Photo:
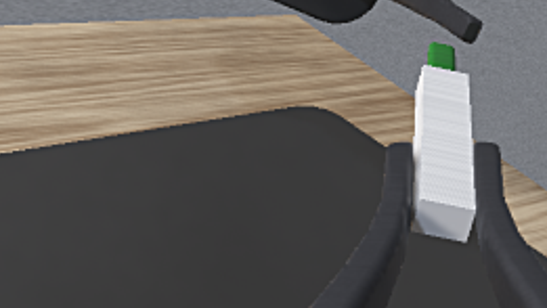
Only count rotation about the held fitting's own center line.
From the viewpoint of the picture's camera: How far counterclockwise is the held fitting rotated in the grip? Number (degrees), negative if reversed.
-14
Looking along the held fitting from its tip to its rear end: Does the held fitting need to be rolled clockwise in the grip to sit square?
yes
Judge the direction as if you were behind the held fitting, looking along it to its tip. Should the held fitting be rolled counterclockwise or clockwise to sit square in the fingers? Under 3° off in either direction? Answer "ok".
counterclockwise
